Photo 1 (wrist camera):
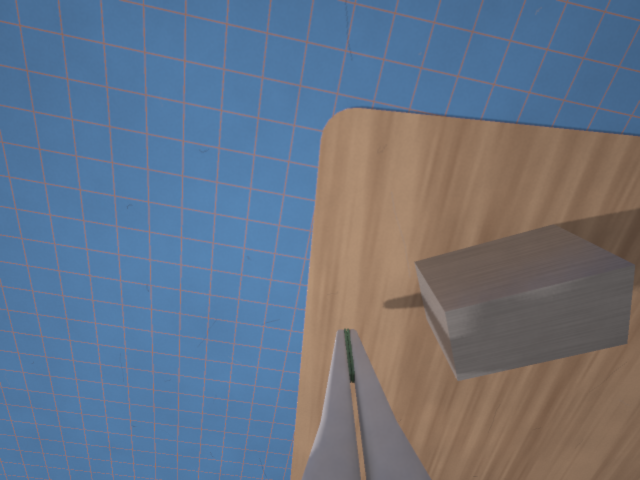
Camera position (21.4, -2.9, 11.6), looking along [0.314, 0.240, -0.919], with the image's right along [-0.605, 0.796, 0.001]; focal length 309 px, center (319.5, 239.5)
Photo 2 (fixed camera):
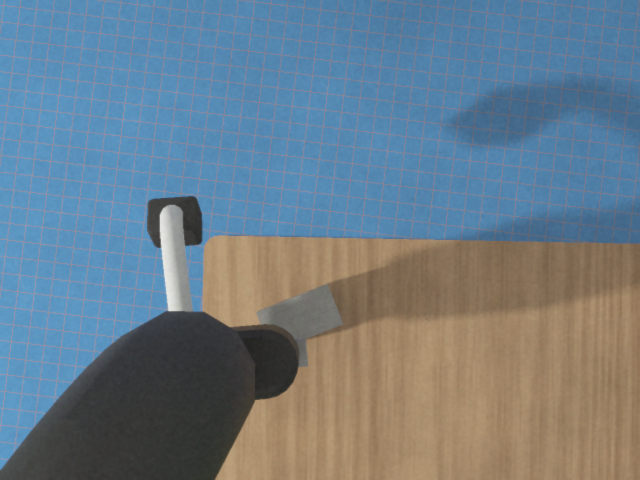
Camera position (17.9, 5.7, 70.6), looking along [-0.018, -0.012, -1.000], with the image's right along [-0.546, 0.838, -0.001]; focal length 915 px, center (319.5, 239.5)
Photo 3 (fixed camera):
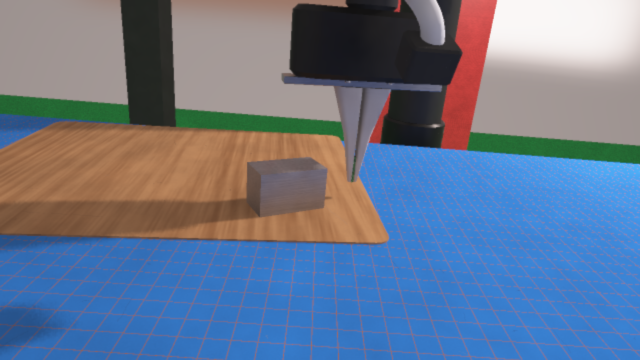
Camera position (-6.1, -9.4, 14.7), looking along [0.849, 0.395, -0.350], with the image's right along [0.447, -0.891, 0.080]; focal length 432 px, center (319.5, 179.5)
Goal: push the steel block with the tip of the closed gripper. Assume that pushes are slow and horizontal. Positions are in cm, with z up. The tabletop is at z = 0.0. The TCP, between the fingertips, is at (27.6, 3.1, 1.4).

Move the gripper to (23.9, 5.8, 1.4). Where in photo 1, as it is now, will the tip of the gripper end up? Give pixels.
(456, 305)

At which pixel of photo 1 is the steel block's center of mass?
(508, 298)

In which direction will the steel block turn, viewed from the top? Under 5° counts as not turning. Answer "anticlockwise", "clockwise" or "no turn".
no turn

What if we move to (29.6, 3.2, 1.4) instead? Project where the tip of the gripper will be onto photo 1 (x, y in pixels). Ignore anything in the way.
(317, 362)

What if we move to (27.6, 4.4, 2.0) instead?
(371, 357)
